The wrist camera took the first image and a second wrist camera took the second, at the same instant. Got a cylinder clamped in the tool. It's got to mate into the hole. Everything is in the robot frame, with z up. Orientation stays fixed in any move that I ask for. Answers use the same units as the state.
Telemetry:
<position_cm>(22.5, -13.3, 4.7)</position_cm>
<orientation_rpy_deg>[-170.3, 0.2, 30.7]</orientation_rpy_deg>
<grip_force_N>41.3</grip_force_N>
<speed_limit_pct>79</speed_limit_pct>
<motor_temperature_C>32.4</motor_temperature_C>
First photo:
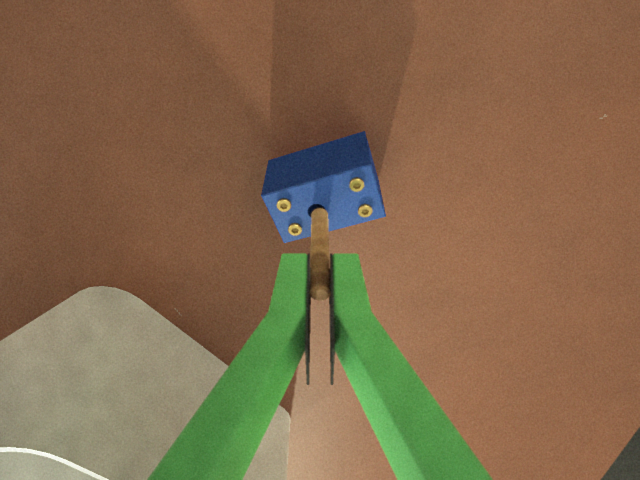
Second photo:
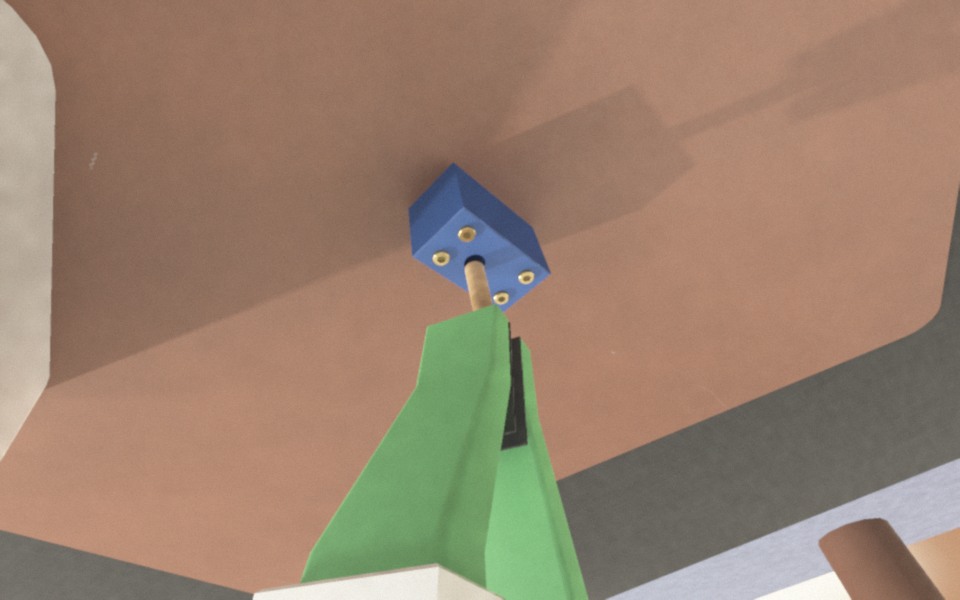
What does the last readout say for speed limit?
79%

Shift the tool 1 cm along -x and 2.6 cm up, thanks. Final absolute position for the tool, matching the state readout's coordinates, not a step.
(21.5, -13.3, 7.3)

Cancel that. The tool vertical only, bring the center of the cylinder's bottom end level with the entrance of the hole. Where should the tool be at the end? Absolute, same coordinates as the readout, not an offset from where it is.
(22.5, -13.3, 4.7)
